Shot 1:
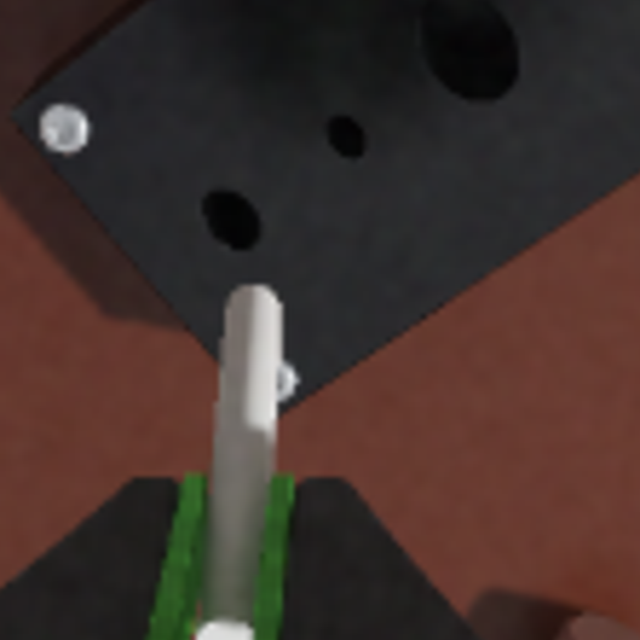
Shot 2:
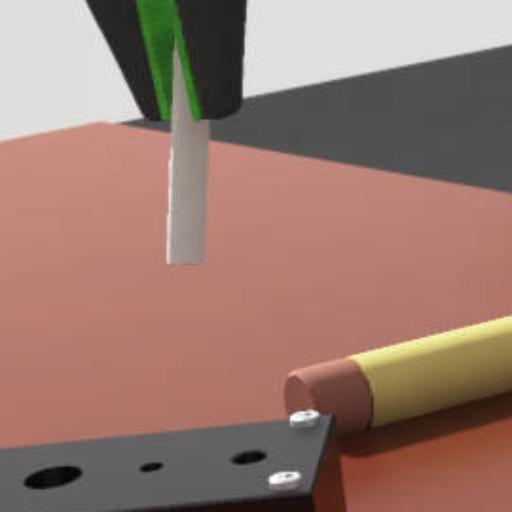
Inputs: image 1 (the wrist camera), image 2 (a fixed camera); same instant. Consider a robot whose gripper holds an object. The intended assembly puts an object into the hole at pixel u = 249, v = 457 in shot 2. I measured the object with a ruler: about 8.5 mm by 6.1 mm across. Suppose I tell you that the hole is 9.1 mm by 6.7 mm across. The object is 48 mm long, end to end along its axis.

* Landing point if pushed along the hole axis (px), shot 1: (282, 197)
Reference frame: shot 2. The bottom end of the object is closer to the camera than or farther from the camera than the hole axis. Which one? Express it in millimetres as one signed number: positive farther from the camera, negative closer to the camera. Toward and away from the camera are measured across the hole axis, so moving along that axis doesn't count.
2.4
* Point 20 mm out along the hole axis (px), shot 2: (236, 359)
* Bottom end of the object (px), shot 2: (185, 263)
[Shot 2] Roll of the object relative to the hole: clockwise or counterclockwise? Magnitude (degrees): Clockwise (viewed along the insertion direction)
Clockwise, 37°
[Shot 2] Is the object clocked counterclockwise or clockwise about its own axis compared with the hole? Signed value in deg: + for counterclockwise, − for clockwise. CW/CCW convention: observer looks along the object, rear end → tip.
-37
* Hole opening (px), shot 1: (231, 221)
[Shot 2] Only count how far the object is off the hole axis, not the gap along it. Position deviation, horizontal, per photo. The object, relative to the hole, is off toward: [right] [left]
Left
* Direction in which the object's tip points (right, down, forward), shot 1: [0.00, -0.71, 0.71]
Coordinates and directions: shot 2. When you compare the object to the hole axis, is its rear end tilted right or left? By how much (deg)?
Right, 9°
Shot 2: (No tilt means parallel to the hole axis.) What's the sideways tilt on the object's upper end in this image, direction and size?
Right, 9°
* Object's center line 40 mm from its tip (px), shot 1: (233, 583)
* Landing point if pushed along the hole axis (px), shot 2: (211, 459)
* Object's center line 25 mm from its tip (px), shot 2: (190, 136)
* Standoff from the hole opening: 39.8 mm
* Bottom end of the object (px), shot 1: (253, 315)
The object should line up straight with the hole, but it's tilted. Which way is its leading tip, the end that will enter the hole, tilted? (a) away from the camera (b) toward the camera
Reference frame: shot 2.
b
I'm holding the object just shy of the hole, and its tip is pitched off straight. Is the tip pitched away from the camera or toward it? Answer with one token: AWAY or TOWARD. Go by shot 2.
TOWARD
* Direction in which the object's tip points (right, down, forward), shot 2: [-0.03, 1.00, -0.04]
